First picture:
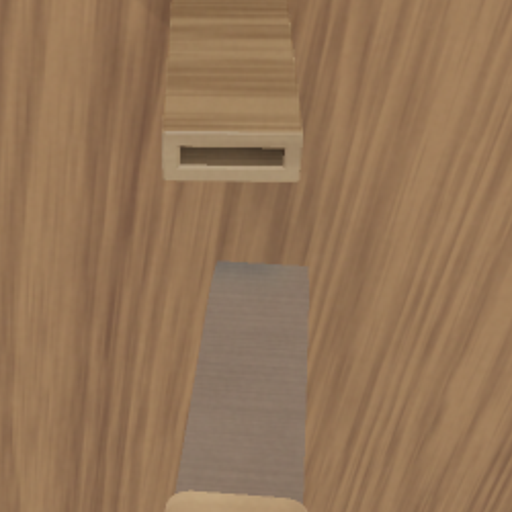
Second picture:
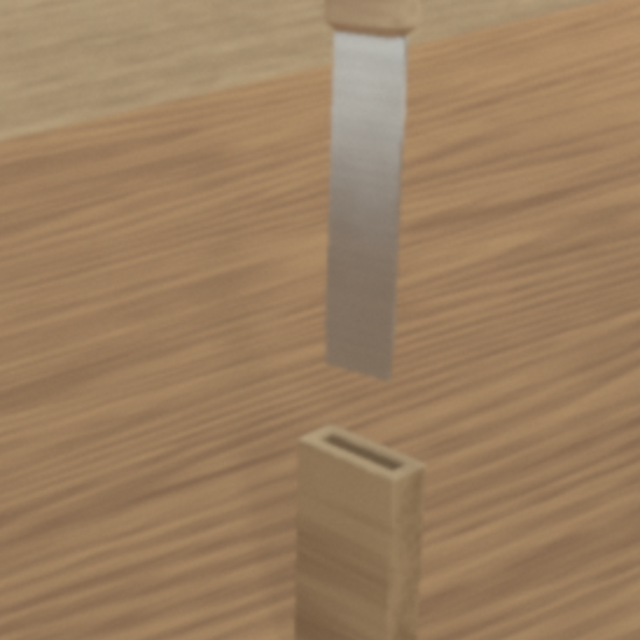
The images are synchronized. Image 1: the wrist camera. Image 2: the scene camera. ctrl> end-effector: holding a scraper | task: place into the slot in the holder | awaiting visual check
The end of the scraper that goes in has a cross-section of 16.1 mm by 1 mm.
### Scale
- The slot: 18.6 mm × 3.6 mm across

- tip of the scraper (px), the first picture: (262, 264)
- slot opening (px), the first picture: (231, 158)
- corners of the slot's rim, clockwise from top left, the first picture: (179, 148), (284, 149), (283, 167), (179, 166)
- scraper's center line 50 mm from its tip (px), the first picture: (244, 447)
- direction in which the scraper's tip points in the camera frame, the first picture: [0.10, -0.62, 0.78]
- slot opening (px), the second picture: (361, 450)
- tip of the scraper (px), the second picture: (357, 372)
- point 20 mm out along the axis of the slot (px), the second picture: (364, 357)
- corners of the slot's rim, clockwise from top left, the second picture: (319, 438), (331, 432), (404, 463), (392, 469)
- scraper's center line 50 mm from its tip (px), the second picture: (368, 106)
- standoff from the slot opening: 21.2 mm
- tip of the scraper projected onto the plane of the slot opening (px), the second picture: (354, 472)
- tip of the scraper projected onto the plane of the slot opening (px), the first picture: (258, 197)
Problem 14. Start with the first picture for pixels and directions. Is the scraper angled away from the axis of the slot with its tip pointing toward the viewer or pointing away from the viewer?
away
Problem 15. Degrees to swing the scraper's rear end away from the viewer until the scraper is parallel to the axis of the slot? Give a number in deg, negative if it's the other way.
6
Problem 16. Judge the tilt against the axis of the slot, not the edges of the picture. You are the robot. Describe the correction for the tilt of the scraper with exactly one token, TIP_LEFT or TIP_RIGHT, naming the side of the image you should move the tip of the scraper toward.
TIP_LEFT
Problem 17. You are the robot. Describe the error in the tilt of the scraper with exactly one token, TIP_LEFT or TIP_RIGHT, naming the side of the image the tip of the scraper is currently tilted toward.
TIP_RIGHT
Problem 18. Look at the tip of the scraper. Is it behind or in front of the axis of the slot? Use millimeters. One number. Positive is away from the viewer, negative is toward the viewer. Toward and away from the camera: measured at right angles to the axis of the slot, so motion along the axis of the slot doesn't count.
8.4
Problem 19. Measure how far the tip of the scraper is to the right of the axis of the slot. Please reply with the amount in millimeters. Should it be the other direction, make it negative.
4.6
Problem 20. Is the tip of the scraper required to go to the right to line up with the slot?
no
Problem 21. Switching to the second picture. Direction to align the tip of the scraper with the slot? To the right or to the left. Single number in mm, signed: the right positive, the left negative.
1.2
